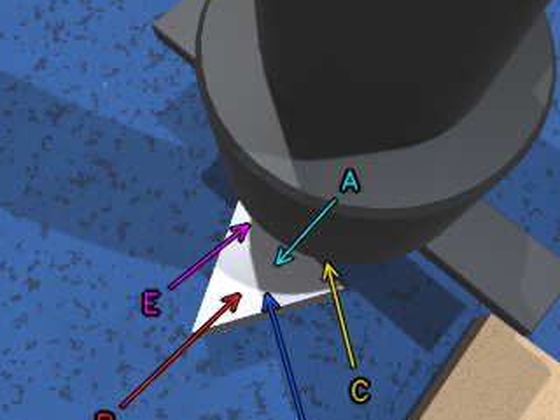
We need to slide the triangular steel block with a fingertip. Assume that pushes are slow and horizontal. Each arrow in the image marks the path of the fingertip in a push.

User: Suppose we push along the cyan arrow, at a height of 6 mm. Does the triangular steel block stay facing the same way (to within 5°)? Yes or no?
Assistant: Yes
